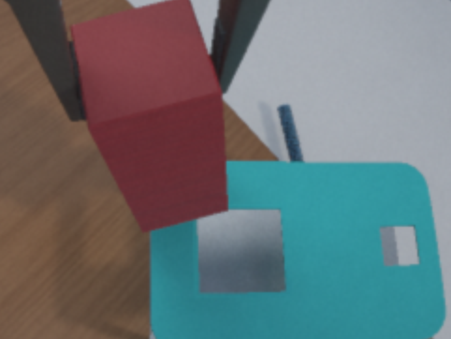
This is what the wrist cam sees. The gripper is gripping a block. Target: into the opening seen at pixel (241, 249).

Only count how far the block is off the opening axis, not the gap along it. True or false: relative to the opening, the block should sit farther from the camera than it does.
False

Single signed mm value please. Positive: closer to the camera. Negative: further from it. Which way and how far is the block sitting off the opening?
-14.3

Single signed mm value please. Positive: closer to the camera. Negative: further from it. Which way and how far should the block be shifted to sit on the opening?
14.3

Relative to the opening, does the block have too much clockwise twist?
No.

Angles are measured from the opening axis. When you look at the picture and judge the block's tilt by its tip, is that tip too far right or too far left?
The tip is too far right.

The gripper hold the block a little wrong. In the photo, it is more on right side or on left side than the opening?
Left side

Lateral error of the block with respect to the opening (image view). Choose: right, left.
Left

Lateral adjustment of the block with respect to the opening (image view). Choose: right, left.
Right
